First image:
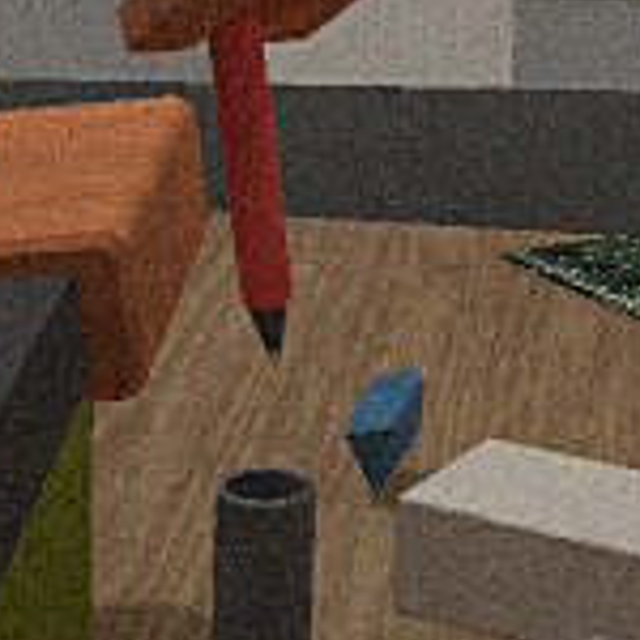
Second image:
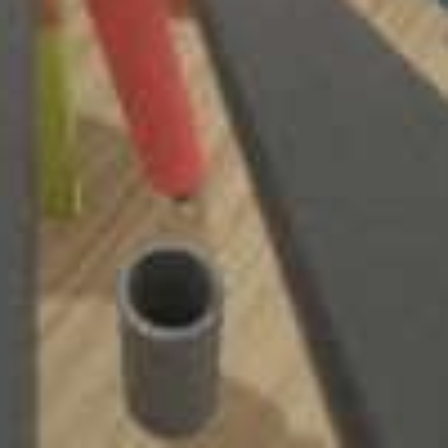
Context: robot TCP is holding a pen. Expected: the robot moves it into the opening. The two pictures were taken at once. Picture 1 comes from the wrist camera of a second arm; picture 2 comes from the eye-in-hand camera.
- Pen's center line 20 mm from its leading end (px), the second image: [160, 120]
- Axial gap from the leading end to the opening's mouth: 17.0 mm
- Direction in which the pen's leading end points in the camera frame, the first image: [0.08, 0.95, 0.30]
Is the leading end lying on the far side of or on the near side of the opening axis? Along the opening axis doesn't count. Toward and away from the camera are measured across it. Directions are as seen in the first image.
Far side
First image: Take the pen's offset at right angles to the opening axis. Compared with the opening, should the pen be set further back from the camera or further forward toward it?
Further forward
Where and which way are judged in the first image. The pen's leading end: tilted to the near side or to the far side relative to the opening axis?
Far side
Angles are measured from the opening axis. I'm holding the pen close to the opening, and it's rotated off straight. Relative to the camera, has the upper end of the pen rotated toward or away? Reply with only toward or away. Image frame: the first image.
toward
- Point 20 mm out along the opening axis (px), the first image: [269, 351]
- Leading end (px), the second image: [186, 208]
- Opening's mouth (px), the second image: [170, 287]
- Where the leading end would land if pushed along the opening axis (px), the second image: [185, 272]
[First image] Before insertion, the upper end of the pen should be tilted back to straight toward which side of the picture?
Right
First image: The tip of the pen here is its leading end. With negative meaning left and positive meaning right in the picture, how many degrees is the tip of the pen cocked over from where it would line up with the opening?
8.0°
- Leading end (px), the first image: [275, 365]
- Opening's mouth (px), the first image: [266, 485]
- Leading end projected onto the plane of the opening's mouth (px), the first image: [272, 478]
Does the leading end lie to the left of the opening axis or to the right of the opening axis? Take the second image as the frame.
Right
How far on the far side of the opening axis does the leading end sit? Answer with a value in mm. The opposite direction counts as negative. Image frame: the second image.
2.3
